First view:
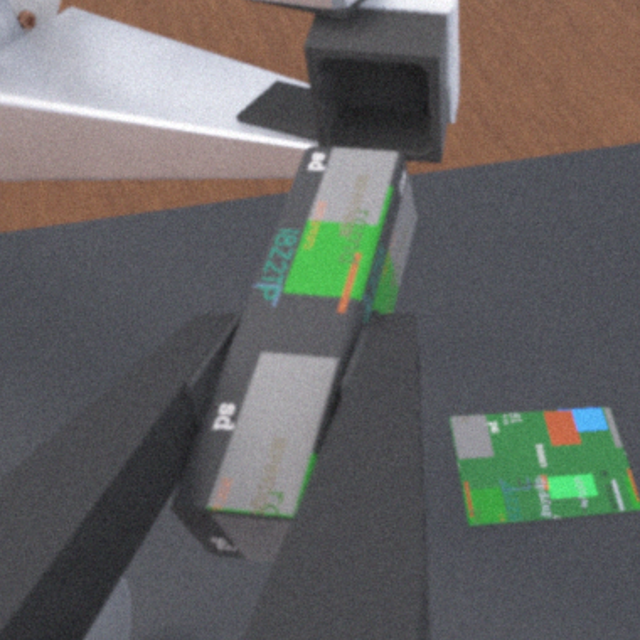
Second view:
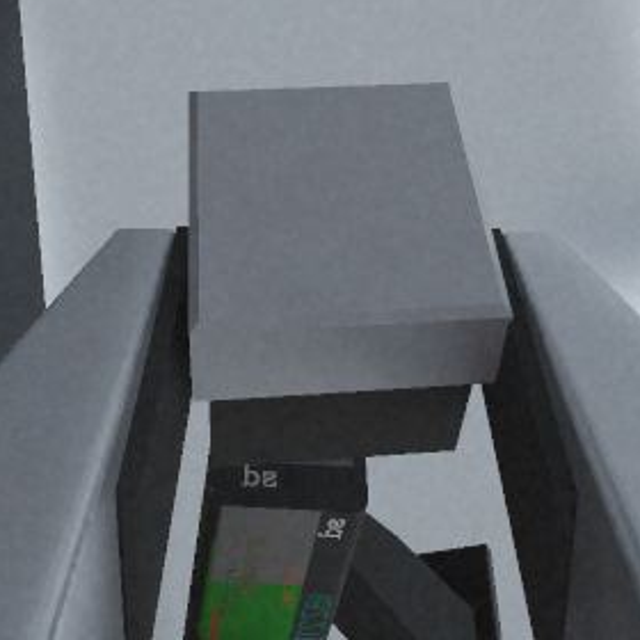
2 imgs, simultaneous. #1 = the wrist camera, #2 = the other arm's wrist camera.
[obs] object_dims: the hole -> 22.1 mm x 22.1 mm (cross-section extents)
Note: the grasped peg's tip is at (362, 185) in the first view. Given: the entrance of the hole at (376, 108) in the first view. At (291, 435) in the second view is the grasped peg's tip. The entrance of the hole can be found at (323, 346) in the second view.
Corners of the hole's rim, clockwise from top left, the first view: (316, 58), (428, 66), (431, 154), (329, 147)
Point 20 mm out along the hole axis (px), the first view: (362, 170)
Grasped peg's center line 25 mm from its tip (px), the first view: (331, 285)
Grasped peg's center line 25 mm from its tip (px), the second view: (269, 535)
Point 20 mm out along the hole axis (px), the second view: (315, 430)
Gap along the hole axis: 20.9 mm
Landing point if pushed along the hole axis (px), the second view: (296, 349)
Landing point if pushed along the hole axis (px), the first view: (377, 121)
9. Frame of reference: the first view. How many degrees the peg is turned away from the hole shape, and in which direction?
4° counterclockwise
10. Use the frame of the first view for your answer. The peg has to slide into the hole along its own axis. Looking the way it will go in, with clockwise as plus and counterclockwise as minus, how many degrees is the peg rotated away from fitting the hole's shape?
-4°
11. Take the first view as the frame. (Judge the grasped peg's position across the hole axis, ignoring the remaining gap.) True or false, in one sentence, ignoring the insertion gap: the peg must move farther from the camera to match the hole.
False, it must not move farther from the camera.
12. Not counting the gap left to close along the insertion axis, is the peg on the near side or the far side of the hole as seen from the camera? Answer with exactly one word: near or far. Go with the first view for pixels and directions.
far
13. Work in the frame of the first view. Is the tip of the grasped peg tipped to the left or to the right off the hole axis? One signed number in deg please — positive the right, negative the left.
3
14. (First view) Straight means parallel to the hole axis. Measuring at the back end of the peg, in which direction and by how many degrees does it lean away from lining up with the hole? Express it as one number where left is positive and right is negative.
+3°
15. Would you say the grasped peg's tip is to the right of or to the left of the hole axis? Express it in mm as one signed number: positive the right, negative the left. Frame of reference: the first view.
0.7
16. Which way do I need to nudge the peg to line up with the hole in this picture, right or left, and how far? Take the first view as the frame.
Left, 0.7 mm
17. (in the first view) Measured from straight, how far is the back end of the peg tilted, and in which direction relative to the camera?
7°, away from the camera
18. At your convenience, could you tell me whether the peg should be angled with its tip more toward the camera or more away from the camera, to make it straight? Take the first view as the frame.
Away
